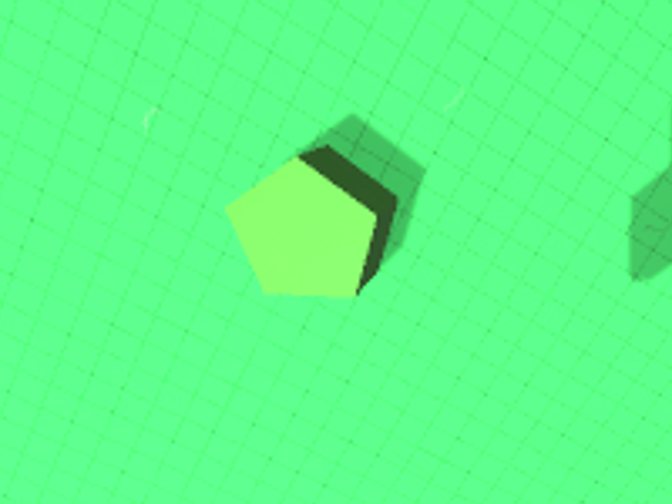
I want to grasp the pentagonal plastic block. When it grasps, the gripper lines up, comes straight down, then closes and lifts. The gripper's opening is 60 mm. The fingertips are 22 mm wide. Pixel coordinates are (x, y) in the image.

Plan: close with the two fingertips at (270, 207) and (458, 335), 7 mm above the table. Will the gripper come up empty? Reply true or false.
true
